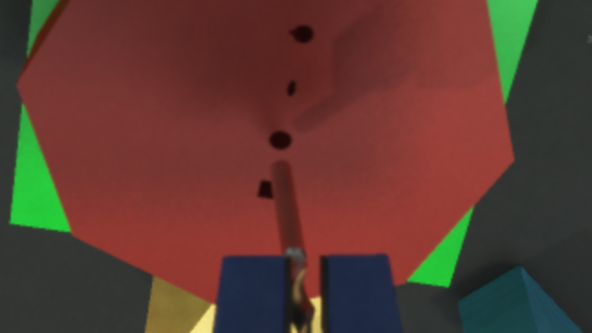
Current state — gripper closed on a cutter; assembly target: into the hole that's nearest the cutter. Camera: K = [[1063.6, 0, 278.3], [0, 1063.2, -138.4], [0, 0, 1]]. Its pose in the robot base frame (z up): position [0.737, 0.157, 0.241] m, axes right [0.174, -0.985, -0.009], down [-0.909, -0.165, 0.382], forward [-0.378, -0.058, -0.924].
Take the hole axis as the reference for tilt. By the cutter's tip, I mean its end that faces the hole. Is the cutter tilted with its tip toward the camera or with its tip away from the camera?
It's tilted 2.6° with its tip away from the camera.

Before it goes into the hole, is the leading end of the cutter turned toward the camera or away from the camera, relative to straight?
away

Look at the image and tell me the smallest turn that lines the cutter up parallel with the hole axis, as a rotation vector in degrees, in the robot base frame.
[-5, -4, 0]

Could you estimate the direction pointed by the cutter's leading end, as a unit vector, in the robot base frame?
[-0.06, 0.09, -0.99]

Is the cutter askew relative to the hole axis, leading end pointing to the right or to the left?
left

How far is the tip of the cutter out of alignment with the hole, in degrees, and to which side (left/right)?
6.0 degrees, left

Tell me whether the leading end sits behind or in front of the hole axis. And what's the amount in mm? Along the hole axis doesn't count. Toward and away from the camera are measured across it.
0.0 mm

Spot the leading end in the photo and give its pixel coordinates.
(280, 167)

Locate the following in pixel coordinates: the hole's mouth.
(280, 140)

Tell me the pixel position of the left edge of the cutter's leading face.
(269, 168)

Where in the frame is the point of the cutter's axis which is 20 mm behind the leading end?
(291, 242)

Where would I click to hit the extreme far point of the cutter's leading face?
(280, 176)

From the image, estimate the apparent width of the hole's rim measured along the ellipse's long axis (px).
23

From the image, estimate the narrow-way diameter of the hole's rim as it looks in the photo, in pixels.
19

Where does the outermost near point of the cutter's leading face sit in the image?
(280, 158)

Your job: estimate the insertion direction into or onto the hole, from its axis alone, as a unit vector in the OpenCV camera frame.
[0.01, -0.38, 0.92]

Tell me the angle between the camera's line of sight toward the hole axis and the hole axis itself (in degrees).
37.1

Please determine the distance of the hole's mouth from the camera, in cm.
20.6 cm

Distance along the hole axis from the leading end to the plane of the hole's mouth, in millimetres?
7.8 mm

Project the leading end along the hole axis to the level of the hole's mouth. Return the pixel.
(280, 140)
